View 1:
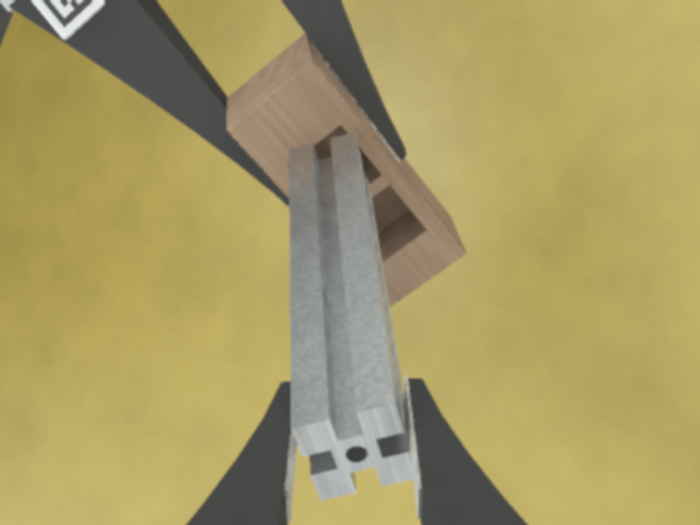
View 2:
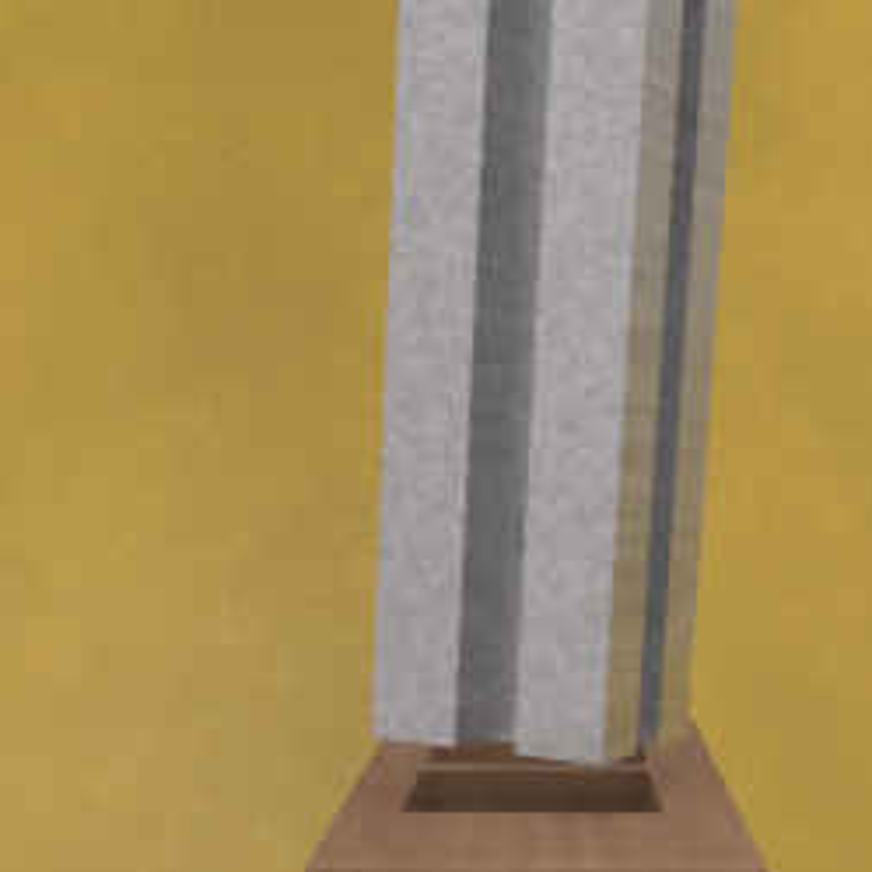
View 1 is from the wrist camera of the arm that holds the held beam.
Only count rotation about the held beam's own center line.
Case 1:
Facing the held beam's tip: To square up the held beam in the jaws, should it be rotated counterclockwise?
Yes
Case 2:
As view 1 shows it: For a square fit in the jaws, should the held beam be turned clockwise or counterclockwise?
Clockwise
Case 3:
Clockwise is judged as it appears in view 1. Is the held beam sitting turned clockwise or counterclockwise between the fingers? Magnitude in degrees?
Counterclockwise, 13.2 deg
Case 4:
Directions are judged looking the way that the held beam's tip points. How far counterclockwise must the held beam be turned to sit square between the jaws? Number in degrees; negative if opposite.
-13.2
